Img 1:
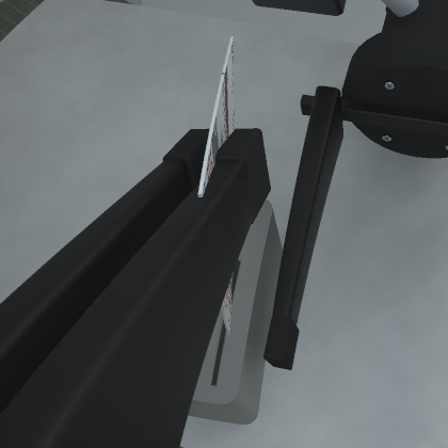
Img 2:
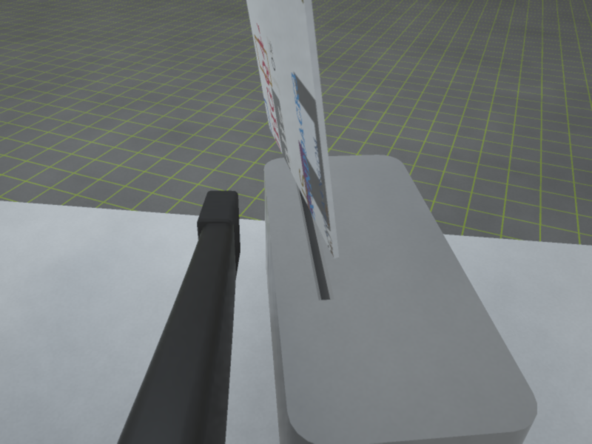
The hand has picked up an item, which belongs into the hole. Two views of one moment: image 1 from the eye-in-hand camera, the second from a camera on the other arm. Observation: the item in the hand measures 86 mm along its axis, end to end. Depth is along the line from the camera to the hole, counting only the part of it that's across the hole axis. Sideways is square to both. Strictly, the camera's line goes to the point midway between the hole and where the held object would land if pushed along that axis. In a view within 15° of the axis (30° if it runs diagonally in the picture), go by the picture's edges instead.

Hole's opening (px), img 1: (225, 319)
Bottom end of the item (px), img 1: (232, 267)
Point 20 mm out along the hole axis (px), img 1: (212, 297)
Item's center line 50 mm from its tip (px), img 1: (223, 189)
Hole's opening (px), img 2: (310, 221)
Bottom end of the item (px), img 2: (297, 179)
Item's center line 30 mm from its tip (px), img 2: (274, 32)
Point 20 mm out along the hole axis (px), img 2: (313, 150)
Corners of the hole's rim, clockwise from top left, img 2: (295, 169), (302, 169), (330, 295), (321, 296)
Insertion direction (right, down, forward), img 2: [-0.02, 0.82, 0.58]
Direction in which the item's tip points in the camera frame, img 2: [0.13, 0.80, 0.59]
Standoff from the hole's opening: 20.3 mm
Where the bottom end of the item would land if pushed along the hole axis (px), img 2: (295, 255)
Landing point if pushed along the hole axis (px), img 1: (243, 291)
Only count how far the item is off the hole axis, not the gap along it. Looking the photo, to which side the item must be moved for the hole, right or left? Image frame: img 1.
Left
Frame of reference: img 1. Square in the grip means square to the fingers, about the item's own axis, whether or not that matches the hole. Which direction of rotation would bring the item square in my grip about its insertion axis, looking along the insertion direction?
Clockwise
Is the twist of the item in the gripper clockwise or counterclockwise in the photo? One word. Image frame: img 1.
counterclockwise
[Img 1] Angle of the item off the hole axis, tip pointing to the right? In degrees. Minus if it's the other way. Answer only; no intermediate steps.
-7
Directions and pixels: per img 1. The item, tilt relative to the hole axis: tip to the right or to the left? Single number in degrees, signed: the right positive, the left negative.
-7
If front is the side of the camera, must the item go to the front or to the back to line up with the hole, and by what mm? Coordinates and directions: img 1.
To the front, 7.6 mm.
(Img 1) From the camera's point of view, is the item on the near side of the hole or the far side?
The far side.
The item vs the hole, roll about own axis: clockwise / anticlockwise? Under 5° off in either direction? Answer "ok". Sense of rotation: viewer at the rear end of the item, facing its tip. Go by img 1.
Anticlockwise
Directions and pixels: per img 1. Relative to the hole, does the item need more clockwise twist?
Yes.
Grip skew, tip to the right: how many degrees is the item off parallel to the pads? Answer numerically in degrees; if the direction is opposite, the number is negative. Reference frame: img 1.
-15
